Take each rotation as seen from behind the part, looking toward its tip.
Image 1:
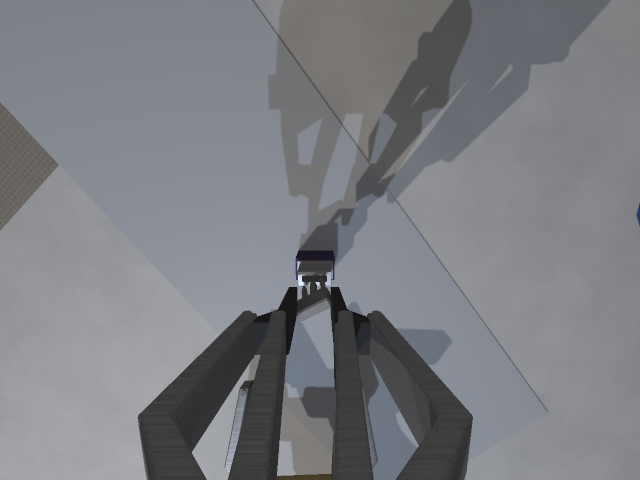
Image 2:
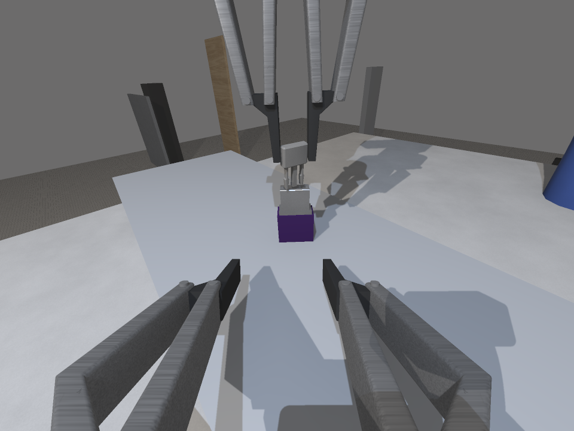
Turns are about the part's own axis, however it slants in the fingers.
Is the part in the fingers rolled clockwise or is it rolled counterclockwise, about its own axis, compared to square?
Counterclockwise
